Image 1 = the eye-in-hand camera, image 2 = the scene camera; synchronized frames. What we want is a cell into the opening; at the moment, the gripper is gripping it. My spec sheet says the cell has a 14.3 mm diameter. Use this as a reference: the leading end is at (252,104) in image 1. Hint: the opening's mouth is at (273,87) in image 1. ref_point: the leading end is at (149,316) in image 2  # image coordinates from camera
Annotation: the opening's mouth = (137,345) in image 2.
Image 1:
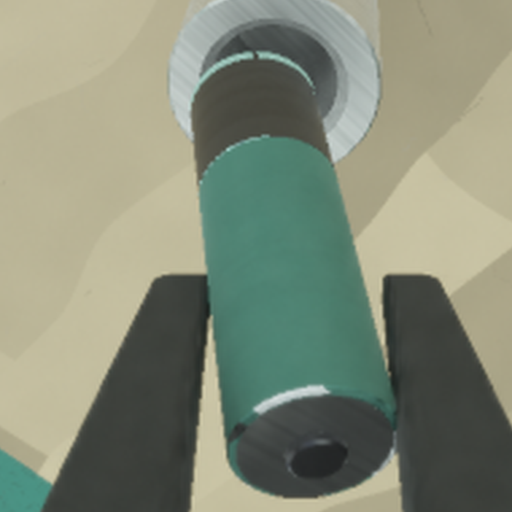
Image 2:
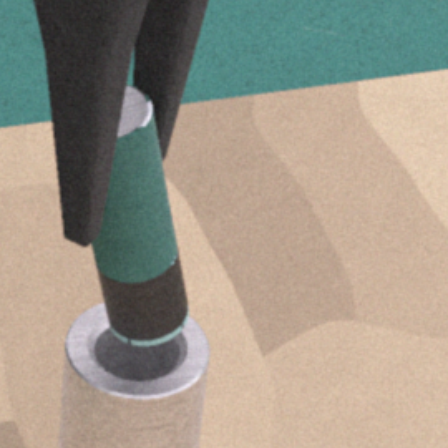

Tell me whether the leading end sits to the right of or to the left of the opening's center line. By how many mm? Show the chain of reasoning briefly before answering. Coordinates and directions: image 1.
Leading end at (252,104), opening at (273,87)
Gap along the axis ≈ 6.0 mm
Pushed straight in, it lands at (256,82)
Its miss has a component of 17.6 px left
Scale that way ≈ 8.46 px/mm
Offset = 17.6 / 8.46 = 2.1 mm
Answer: 2.1 mm left
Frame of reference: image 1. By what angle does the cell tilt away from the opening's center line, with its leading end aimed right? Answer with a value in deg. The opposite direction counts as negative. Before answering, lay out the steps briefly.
Leading end at (252,104)
50 mm back along its center line: (315,449)
If it were straight, that would be at (201,394)
The difference has a component of 123.6 px right
At about 12.81 px/mm, that's 123.6 / 12.81 = 9.6 mm
Its rear end leans asin(9.6 / 50) = 11° that way, so its leading end points left
Answer: -11
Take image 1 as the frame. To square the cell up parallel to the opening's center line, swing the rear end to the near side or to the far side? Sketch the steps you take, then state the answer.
Leading end at (252,104)
50 mm back along its center line: (315,449)
If it were straight, that would be at (201,394)
The difference has a component of 47.5 px to the far side
At about 9.44 px/mm, that's 47.5 / 9.44 = 5.0 mm
Its rear end leans asin(5.0 / 50) = 6° that way, so its leading end points to the near side
Answer: near side
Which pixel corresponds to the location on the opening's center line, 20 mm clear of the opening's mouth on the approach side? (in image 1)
(261,170)
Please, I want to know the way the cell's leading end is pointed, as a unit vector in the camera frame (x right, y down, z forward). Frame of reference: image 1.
[-0.13, -0.70, 0.70]
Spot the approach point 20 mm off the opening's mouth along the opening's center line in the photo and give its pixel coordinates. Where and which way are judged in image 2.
(145,262)
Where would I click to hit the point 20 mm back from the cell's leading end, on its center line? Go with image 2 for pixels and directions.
(133,238)
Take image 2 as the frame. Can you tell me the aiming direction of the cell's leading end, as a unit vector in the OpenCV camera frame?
[0.23, 0.65, 0.72]
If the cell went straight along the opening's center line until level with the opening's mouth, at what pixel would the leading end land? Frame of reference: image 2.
(146,341)
